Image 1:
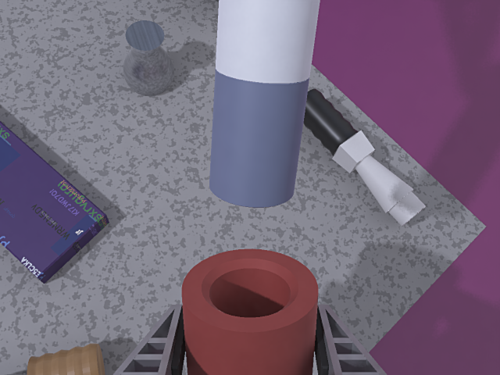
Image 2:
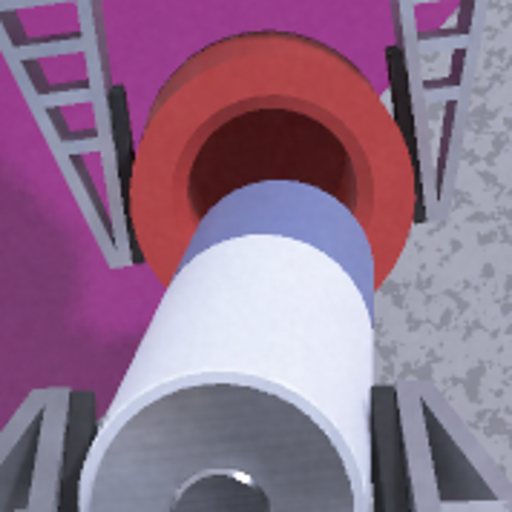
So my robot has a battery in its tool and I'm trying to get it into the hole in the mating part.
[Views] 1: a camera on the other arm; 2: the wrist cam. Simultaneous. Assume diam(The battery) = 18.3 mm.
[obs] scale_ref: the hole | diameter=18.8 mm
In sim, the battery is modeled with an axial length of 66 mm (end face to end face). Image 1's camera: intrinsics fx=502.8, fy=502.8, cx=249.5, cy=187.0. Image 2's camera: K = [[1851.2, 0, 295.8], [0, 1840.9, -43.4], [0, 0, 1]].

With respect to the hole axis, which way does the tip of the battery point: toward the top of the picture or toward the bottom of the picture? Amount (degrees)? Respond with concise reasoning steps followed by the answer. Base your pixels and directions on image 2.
Tip at (279, 272)
50 mm back along its center line: (240, 436)
If it were straight, that would be at (300, 433)
The difference has a component of 2.6 px toward the bottom of the picture
At about 13.94 px/mm, that's 2.6 / 13.94 = 0.2 mm
Its back end leans asin(0.2 / 50) = 0° that way
Answer: 0°
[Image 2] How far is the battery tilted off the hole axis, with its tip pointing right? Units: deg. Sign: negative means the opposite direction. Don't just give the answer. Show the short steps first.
Tip at (279, 272)
50 mm back along its center line: (240, 436)
If it were straight, that would be at (300, 433)
The difference has a component of 59.3 px left
At about 14.26 px/mm, that's 59.3 / 14.26 = 4.2 mm
Its back end leans asin(4.2 / 50) = 5° that way, so its tip points right
Answer: 5
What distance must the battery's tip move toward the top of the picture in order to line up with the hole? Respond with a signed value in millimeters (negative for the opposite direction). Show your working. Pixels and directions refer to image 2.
Tip at (279, 272), hole at (272, 195)
Gap along the axis ≈ 23.1 mm
Pushed straight in, it lands at (274, 224)
Its miss has a component of 29.2 px toward the bottom of the picture
Scale that way ≈ 9.0 px/mm
Offset = 29.2 / 9.0 = 3.2 mm
Answer: 3.2
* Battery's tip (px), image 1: (251, 188)
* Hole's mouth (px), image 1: (249, 285)
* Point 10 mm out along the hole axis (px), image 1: (249, 248)
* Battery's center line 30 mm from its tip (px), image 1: (264, 47)
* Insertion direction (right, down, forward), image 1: [0.00, 0.90, 0.43]
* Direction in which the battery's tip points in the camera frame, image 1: [-0.08, 0.90, 0.44]
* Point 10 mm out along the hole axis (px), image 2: (275, 213)
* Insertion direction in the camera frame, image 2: [-0.04, -0.06, 1.00]
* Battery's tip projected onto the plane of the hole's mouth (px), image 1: (251, 277)
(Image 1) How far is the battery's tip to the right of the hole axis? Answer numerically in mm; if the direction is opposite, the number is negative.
0.3
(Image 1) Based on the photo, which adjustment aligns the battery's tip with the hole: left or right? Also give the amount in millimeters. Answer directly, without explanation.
Left, 0.3 mm
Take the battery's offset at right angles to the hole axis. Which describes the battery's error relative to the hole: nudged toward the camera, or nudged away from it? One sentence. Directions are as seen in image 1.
It's nudged away from the camera.
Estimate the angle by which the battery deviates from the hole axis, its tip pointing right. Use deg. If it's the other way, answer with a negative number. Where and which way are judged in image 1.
-5
